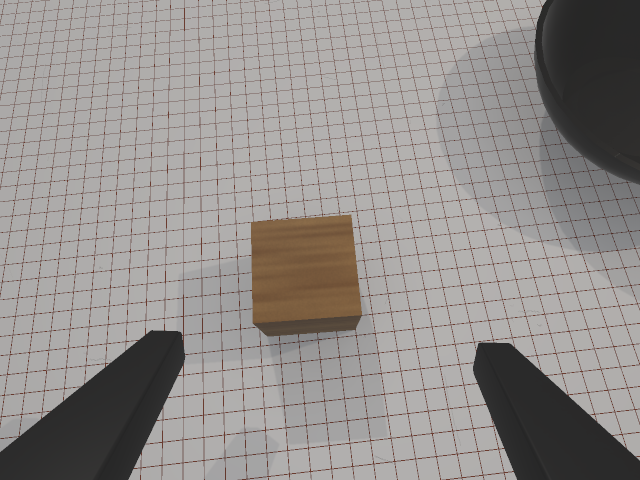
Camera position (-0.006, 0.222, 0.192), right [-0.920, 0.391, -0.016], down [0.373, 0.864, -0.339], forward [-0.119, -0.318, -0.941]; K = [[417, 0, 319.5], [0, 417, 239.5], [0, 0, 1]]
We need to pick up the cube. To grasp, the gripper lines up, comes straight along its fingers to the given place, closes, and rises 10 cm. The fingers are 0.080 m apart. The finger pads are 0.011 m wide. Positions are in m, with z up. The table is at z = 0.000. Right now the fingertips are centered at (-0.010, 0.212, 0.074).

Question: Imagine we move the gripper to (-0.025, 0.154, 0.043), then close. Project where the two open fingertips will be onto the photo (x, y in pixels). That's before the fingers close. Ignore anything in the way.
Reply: (201, 198) and (404, 203)

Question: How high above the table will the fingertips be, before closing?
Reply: 0.043 m

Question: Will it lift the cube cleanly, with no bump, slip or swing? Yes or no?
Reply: No

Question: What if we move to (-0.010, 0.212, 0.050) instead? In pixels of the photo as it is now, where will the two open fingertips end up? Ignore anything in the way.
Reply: (207, 352) and (450, 361)

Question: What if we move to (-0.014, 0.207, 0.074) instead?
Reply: (189, 319) and (475, 330)

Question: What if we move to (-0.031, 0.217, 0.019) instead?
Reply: (280, 349) and (481, 357)

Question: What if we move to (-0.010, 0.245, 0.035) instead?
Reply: (247, 446) and (485, 456)
